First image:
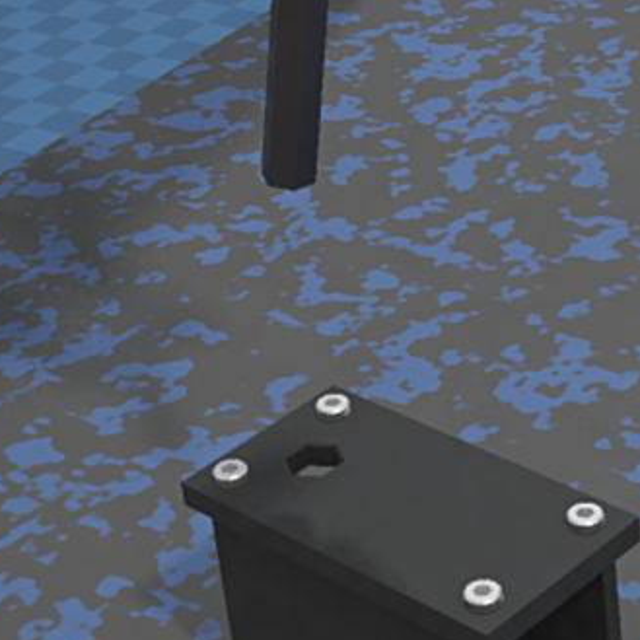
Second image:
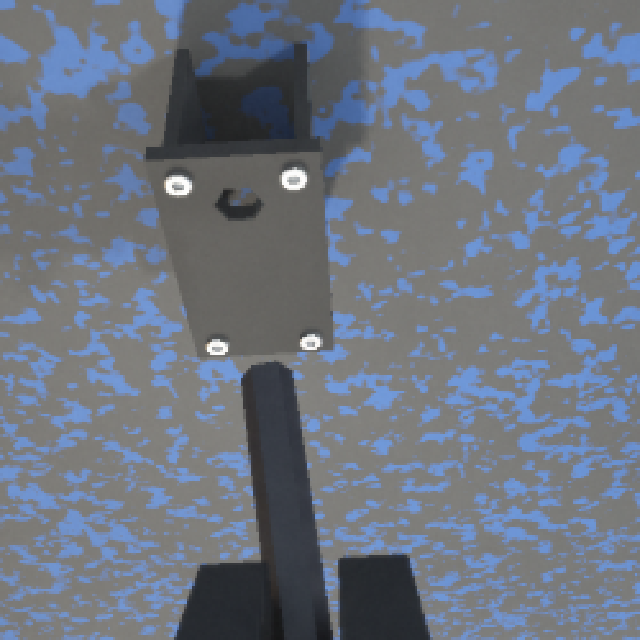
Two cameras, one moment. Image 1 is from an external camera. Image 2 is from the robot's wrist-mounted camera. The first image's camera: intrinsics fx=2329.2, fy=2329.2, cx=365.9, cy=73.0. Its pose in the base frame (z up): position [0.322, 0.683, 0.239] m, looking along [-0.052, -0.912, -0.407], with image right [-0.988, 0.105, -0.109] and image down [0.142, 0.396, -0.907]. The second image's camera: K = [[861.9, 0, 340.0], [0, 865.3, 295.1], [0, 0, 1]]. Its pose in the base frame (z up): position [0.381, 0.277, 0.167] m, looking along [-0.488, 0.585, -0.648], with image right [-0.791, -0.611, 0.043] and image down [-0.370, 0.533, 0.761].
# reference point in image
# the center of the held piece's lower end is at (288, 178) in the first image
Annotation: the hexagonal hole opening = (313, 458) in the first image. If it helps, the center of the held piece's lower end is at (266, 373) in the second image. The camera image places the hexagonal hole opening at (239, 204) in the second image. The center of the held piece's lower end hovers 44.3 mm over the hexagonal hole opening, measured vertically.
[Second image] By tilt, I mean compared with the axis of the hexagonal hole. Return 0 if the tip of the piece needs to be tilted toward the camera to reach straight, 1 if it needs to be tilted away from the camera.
1
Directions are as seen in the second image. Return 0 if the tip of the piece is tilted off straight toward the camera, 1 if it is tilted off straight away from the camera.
0
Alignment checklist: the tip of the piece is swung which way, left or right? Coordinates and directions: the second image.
left
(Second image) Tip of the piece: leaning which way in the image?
Left
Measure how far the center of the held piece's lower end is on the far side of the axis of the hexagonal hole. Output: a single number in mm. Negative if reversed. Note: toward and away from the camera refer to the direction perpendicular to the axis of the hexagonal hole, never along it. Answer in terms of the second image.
-5.2
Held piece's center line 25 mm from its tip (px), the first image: (298, 24)
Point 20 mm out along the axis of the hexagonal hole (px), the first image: (297, 346)
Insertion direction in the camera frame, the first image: [0.11, 0.91, 0.41]
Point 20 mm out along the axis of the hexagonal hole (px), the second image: (235, 280)
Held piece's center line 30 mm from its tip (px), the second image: (291, 557)
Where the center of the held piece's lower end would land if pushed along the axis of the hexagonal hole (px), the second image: (269, 186)
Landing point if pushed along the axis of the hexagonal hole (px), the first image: (323, 430)
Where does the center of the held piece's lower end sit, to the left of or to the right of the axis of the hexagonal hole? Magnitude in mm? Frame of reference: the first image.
Right, 2.1 mm
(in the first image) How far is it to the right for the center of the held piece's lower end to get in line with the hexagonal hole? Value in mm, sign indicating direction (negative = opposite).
-2.1
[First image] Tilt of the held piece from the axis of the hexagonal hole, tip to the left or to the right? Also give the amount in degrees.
Left, 10.2°
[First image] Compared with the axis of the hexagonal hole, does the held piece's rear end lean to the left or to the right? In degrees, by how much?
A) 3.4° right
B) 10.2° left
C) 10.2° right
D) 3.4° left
C
